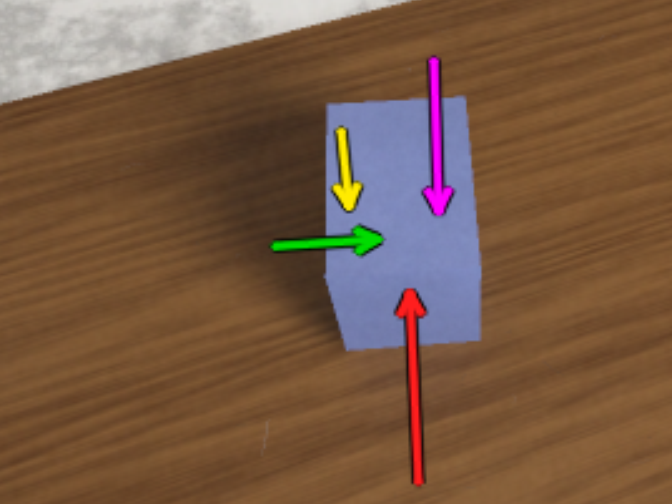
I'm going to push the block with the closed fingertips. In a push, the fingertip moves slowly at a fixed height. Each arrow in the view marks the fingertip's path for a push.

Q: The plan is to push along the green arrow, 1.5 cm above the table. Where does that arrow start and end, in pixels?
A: From [275, 246] to [378, 239]

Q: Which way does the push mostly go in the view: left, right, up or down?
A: right

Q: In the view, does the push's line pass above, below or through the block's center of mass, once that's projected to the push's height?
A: Through it

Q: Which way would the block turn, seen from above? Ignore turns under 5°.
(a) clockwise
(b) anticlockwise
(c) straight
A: c
